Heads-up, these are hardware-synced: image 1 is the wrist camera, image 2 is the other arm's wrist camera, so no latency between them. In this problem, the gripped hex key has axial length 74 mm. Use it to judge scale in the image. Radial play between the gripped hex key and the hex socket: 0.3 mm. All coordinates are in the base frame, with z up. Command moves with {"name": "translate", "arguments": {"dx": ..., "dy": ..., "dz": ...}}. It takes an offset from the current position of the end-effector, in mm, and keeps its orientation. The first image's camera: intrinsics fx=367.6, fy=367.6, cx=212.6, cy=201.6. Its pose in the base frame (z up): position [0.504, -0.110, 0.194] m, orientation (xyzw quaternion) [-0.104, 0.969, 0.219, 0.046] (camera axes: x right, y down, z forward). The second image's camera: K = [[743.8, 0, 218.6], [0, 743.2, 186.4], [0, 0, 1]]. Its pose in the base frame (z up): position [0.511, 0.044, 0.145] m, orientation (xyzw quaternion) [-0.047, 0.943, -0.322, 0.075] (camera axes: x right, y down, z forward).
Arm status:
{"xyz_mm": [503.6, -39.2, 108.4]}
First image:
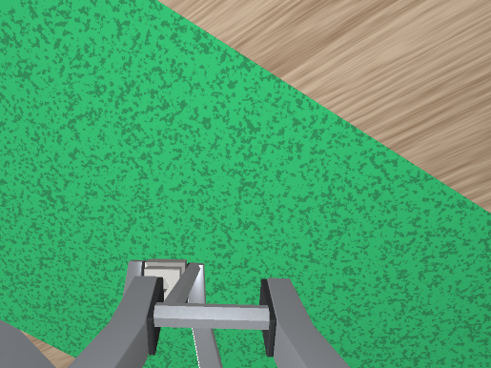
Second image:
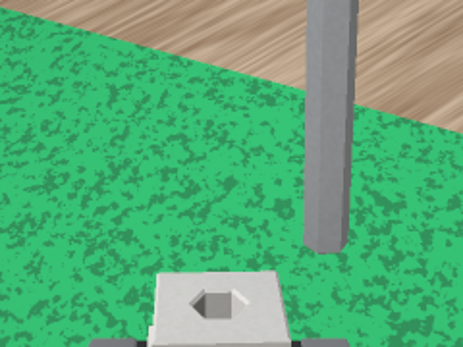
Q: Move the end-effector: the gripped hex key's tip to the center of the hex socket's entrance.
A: {"name": "translate", "arguments": {"dx": 12.5, "dy": 11.4, "dz": 3.0}}
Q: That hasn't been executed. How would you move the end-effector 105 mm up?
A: {"name": "translate", "arguments": {"dx": 0.0, "dy": 0.0, "dz": 105.0}}
